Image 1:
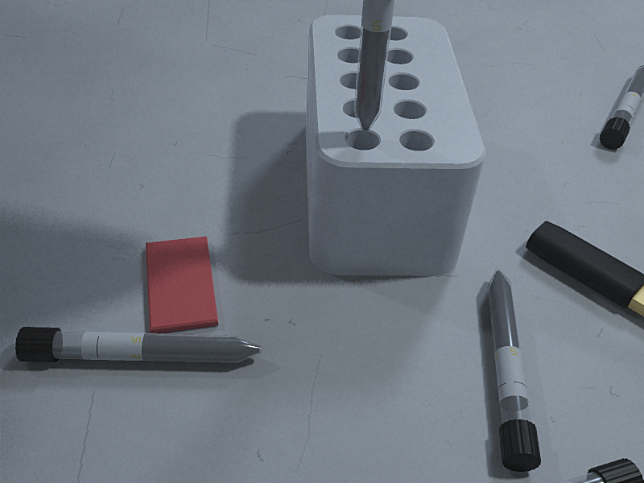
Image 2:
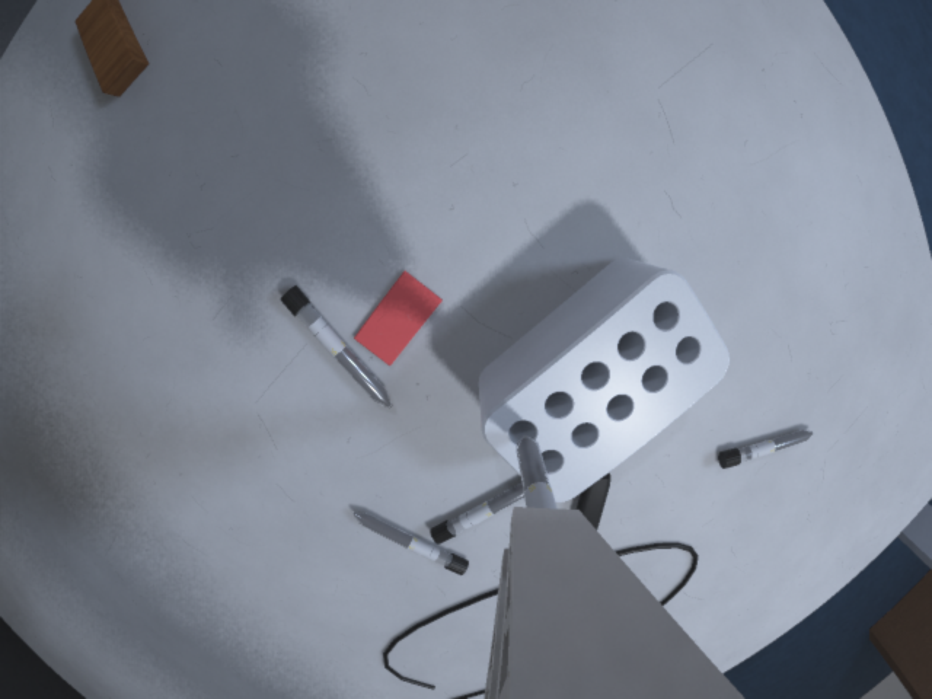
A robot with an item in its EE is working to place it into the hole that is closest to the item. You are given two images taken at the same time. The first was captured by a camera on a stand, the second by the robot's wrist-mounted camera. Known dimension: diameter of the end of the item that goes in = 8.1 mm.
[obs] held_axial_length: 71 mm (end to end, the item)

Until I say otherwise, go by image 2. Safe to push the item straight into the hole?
Yes. It's lined up and straight, so slide it straight in.
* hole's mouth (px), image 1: [362, 138]
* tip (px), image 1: [365, 131]
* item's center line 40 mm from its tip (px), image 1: [378, 6]
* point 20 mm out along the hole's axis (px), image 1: [368, 82]
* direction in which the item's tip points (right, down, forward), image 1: [-0.05, 0.70, 0.71]
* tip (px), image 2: [525, 437]
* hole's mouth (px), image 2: [522, 433]
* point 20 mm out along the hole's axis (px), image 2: [529, 461]
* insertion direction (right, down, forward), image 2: [0.00, -0.28, 0.96]
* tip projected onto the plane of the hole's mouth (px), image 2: [524, 434]
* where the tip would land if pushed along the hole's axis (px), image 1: [364, 138]
